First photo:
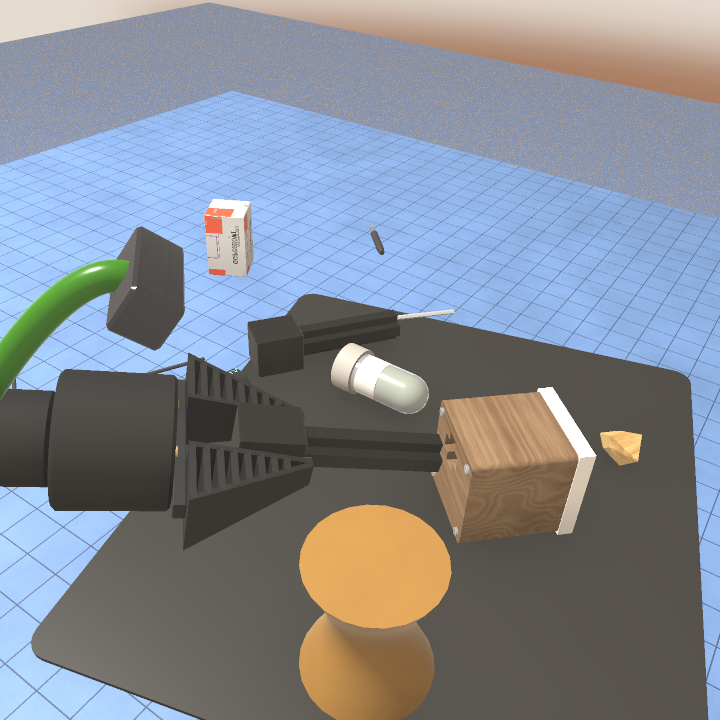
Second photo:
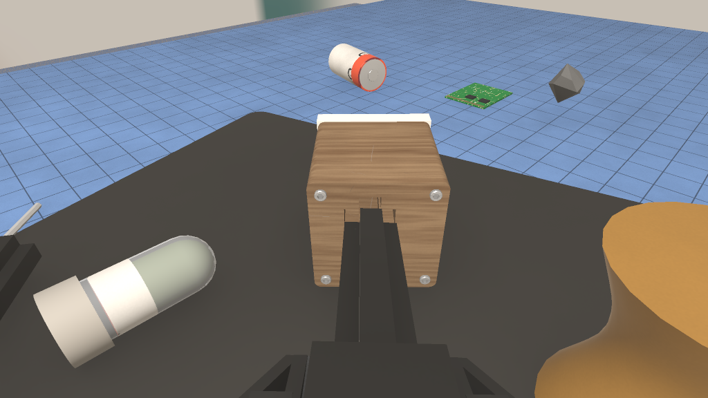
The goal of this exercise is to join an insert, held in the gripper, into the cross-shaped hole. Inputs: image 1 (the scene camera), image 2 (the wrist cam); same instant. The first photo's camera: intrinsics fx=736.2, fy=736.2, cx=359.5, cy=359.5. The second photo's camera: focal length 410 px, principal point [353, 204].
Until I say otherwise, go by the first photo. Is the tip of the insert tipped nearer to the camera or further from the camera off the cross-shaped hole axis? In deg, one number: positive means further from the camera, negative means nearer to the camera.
7

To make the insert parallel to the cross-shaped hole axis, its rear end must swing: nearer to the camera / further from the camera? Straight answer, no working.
Further

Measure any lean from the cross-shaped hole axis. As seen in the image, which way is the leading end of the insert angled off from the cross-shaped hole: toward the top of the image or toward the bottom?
bottom

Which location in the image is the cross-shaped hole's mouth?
[450, 451]

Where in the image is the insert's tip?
[435, 453]

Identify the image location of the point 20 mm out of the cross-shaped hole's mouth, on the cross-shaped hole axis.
[415, 455]

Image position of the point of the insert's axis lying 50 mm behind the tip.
[347, 448]

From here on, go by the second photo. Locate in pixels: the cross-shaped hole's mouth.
[369, 218]

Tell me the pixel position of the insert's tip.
[370, 231]

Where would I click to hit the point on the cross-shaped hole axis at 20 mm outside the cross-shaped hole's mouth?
[370, 250]

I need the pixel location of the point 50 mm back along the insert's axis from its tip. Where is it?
[373, 314]

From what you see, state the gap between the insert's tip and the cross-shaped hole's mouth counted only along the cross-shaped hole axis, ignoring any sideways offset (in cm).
0.9 cm

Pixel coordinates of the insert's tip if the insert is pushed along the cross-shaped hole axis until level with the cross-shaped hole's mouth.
[369, 218]

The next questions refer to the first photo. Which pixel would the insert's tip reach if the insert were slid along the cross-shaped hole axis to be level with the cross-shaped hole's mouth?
[450, 451]

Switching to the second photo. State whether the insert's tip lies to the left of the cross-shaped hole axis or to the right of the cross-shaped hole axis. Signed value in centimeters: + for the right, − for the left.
0.0

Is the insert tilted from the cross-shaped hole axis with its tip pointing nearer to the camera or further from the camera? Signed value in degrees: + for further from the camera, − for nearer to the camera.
11

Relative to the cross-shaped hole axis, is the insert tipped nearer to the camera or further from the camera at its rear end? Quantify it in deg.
Nearer, 11°
